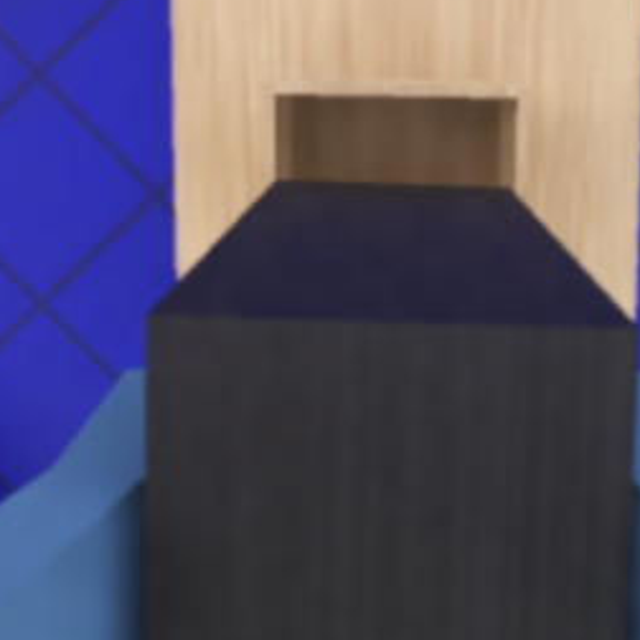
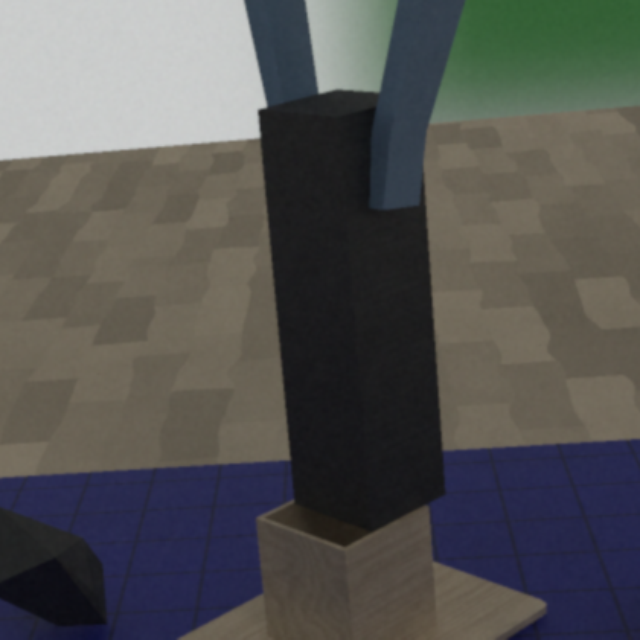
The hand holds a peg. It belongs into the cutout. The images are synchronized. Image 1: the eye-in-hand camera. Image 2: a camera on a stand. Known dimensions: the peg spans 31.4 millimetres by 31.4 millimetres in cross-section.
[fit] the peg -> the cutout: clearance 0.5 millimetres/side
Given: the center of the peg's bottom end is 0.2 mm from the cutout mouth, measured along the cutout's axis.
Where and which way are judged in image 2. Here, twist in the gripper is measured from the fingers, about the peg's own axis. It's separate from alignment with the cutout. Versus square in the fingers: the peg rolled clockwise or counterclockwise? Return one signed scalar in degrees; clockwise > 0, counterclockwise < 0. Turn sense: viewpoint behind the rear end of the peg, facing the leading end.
1.2
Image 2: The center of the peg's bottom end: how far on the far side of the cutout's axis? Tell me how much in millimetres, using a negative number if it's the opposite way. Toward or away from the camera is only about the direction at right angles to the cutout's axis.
8
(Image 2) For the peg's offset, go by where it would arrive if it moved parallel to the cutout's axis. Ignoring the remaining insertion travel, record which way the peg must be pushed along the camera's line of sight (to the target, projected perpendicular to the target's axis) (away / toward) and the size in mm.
Toward, 8 mm
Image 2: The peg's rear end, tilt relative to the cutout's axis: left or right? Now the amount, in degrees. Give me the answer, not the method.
0.0°
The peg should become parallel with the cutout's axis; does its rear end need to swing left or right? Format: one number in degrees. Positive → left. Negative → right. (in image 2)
0.0
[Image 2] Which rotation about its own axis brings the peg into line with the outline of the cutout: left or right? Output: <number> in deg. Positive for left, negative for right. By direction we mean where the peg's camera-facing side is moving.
-1.2
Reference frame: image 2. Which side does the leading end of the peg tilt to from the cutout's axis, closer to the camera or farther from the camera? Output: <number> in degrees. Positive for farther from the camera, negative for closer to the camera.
0.0
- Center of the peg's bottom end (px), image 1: (390, 298)
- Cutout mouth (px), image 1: (395, 216)
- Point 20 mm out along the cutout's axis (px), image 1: (396, 231)
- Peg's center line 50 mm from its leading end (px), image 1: (390, 366)
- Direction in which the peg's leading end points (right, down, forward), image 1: [-0.07, -0.19, 0.98]
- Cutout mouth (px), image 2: (341, 512)
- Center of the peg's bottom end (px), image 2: (369, 499)
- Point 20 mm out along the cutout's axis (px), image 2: (336, 448)
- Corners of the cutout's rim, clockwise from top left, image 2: (263, 517), (339, 480), (421, 507), (344, 547)
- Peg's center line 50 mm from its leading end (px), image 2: (356, 338)
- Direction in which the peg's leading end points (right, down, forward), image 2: [0.11, 0.96, 0.25]
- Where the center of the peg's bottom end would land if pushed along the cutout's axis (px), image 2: (369, 499)
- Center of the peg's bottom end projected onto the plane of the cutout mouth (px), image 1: (390, 298)
